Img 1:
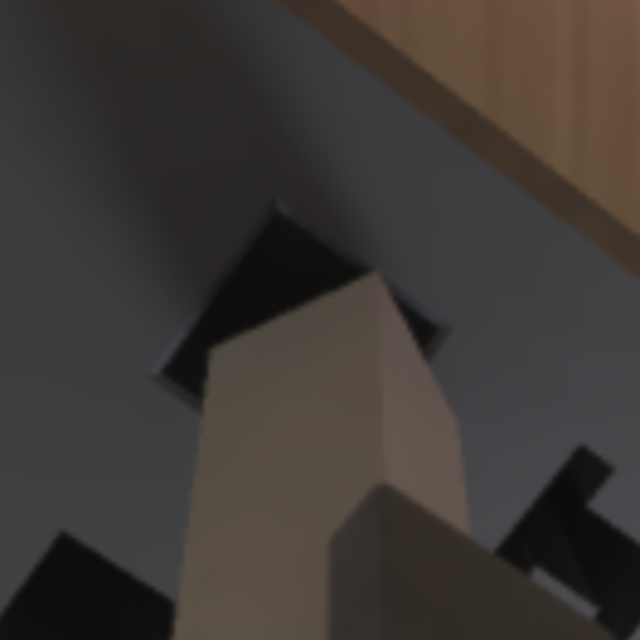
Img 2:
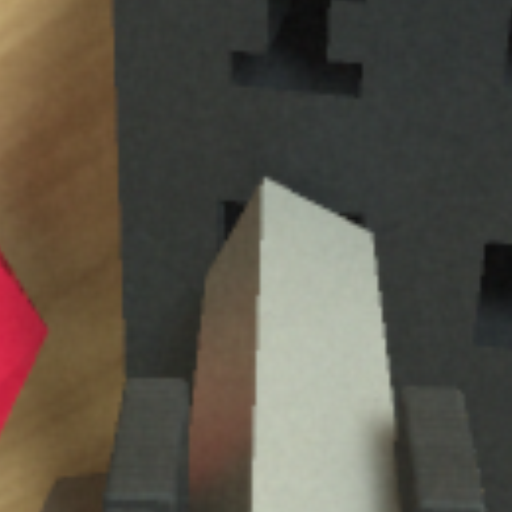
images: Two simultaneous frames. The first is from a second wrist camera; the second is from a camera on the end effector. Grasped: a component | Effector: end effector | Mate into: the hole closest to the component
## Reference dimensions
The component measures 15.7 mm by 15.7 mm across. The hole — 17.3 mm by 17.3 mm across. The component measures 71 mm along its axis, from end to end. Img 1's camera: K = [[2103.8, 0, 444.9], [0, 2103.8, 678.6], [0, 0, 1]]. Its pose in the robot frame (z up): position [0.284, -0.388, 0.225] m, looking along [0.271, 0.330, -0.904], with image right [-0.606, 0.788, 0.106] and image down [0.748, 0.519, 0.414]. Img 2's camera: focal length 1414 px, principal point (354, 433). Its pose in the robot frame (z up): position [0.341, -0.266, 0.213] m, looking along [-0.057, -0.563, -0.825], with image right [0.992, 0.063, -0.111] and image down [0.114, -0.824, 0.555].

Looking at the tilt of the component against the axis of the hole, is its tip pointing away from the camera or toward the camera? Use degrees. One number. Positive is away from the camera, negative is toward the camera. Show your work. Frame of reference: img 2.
If it were straight, the component would be seen about 28° from end-on
It's seen about 25° from end-on
Its back end leans 28 - 25 = 3° toward the camera, so its tip points away from the camera
Final answer: 3

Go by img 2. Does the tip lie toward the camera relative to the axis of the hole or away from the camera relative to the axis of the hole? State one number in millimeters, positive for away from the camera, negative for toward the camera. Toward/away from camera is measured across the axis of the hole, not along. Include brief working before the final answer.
Img 2: tip at (288, 255), hole at (287, 273)
Img 1: tip at (336, 387), hole at (300, 352)
Let g be the gap along the axis, d the offset away from img 2's camera, and s the offset to the right in img 2
s ≈ -0.7 mm
In img 2 it looks -2.3 mm out along the axis: 0.48 g + 0.88 d = -2.3
In img 1 it looks 3.4 mm out along the axis: 0.27 g - 0.82 d + 0.5 s = 3.4
Solving: g = 2.2 mm, d = -3.8 mm
Final answer: -3.8

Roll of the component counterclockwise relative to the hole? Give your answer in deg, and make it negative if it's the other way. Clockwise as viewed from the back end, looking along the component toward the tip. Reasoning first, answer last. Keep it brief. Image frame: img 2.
Across its tip, its midline runs from (234, 227) to (341, 281)
Matched to the hole, that would run from (227, 252) to (349, 257)
So it's rolled about 26° clockwise
Final answer: -26

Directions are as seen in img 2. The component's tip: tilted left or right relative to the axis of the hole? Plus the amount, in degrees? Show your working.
Tip at (288, 255)
50 mm back along its center line: (289, 474)
If it were straight, that would be at (212, 482)
The difference has a component of 69.5 px right
At about 10.15 px/mm, that's 69.5 / 10.15 = 6.8 mm
Its back end leans asin(6.8 / 50) = 8° that way, so its tip points left
Final answer: left, 8°
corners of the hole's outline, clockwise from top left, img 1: (277, 211), (441, 330), (322, 486), (158, 375)
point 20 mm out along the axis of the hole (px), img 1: (312, 423)
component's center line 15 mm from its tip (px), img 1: (335, 467)
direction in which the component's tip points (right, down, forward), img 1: [-0.04, -0.54, 0.84]
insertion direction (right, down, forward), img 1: [-0.11, -0.41, 0.90]
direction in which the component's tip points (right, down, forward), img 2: [-0.04, -0.54, 0.84]
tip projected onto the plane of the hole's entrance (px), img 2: (290, 247)
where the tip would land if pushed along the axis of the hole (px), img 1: (334, 380)

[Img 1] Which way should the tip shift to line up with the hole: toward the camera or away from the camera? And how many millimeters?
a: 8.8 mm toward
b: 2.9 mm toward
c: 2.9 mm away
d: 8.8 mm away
b

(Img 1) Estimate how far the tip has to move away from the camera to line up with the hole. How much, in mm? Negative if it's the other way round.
-2.9
